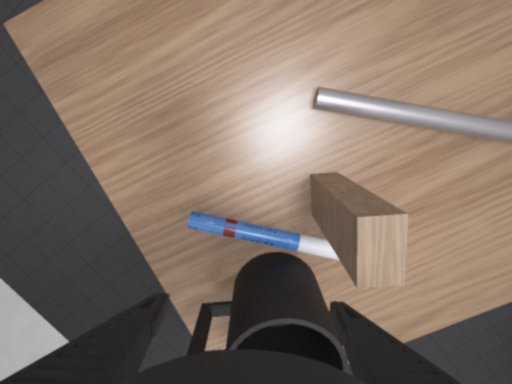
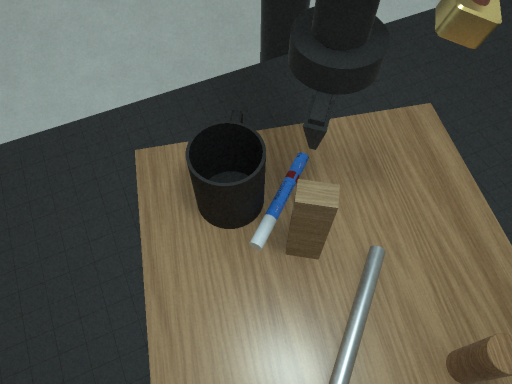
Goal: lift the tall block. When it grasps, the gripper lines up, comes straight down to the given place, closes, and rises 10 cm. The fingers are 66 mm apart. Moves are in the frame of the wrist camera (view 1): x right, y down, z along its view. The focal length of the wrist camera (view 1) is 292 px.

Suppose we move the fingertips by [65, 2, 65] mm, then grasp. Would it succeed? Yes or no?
No

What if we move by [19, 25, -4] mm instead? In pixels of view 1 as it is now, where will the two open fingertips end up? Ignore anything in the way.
[215, 365] and [379, 372]

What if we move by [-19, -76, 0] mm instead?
[122, 114] and [282, 123]

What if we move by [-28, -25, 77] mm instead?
[161, 220] and [259, 225]

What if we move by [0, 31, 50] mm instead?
[195, 320] and [307, 325]

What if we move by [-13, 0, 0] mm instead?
[139, 299] and [299, 307]

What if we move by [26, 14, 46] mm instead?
[238, 294] and [354, 299]

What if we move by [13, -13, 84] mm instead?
[223, 237] and [317, 242]

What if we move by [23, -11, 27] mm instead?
[231, 258] and [361, 264]
